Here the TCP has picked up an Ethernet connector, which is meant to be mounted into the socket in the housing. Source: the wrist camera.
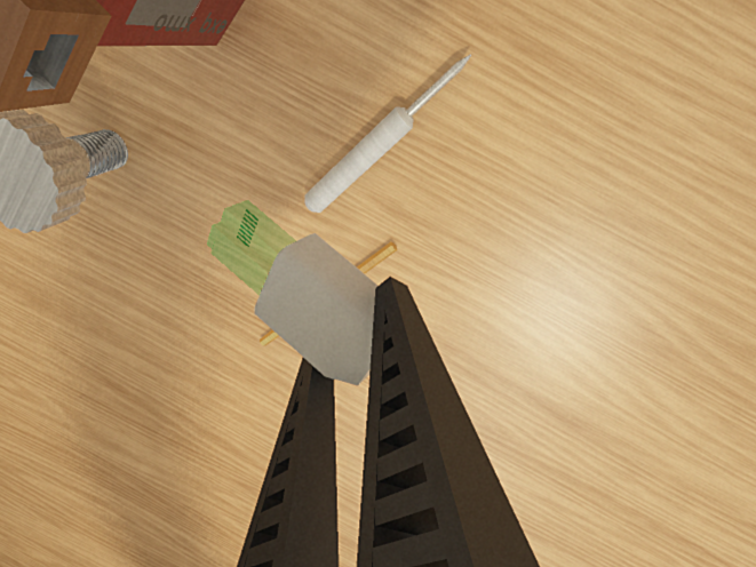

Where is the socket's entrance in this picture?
(52, 63)
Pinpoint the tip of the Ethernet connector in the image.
(228, 226)
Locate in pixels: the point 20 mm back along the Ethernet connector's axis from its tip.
(301, 289)
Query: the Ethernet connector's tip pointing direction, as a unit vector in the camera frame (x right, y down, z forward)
[-0.75, -0.65, 0.14]
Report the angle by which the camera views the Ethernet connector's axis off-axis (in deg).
64°
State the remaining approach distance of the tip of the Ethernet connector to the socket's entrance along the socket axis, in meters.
0.042 m
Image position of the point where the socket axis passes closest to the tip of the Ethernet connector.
(225, 227)
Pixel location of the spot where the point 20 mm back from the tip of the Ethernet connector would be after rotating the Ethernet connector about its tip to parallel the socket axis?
(300, 295)
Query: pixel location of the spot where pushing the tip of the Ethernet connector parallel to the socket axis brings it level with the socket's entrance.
(59, 64)
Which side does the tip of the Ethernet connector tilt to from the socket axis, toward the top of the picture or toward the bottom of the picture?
Down
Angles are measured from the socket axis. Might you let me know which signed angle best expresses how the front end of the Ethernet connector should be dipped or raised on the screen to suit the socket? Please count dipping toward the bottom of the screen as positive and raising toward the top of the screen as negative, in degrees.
-3°
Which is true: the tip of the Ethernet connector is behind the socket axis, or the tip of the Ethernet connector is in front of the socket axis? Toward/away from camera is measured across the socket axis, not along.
Behind
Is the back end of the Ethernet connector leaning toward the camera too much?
Yes
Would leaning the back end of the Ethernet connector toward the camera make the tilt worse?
Yes
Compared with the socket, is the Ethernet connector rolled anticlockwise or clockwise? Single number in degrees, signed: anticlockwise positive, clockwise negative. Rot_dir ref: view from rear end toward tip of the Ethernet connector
+12
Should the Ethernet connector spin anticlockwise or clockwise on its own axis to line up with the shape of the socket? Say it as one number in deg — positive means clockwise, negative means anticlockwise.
+12
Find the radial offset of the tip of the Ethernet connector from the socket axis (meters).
0.002 m
